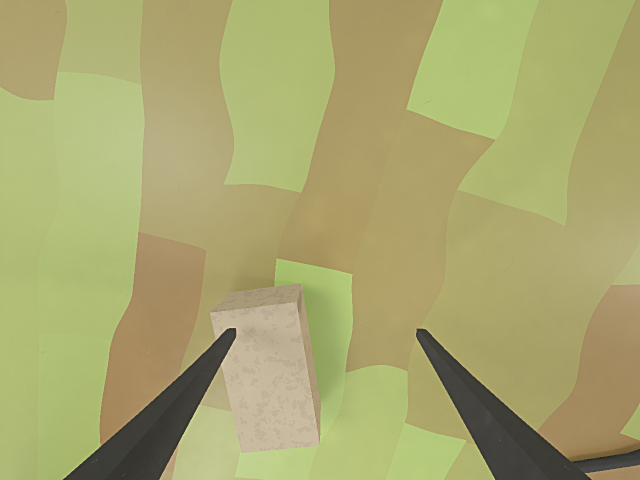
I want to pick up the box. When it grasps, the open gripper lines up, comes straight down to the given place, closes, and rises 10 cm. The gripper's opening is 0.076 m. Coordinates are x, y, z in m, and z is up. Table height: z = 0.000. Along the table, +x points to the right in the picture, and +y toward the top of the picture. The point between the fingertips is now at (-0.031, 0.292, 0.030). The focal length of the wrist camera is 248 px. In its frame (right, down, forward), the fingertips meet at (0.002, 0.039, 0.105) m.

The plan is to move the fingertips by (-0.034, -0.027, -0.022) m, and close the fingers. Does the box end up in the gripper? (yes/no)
yes

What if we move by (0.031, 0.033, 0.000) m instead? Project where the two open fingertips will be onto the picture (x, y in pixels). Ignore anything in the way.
(308, 255) and (500, 255)

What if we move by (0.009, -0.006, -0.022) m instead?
(269, 320) and (417, 320)

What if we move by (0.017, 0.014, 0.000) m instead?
(275, 301) and (460, 301)

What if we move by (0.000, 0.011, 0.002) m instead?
(233, 309) and (419, 309)

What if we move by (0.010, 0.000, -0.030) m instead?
(274, 303) and (415, 303)

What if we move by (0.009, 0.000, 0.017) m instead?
(243, 358) and (459, 359)
